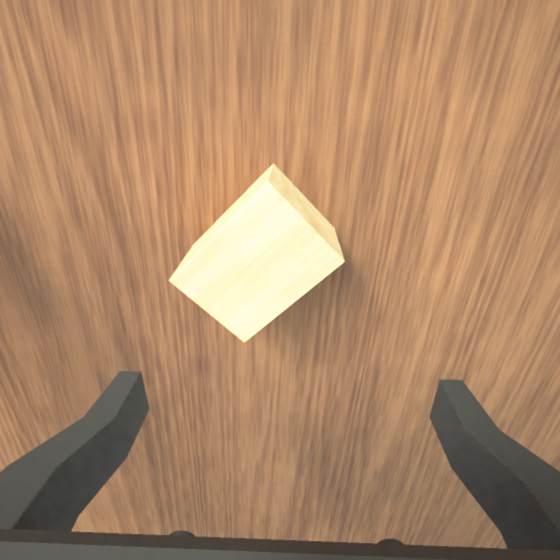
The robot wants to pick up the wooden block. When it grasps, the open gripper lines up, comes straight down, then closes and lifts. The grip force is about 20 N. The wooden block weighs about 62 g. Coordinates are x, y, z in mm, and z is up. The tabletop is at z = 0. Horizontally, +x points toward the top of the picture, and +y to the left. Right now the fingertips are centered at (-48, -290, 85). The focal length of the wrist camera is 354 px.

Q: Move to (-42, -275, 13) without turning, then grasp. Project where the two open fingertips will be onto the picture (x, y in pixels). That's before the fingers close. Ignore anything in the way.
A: (167, 276) and (354, 280)

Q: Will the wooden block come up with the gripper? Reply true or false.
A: false

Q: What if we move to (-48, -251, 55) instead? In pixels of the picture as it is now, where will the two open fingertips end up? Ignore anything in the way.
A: (77, 335) and (309, 341)

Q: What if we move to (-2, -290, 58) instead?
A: (151, 232) and (433, 236)
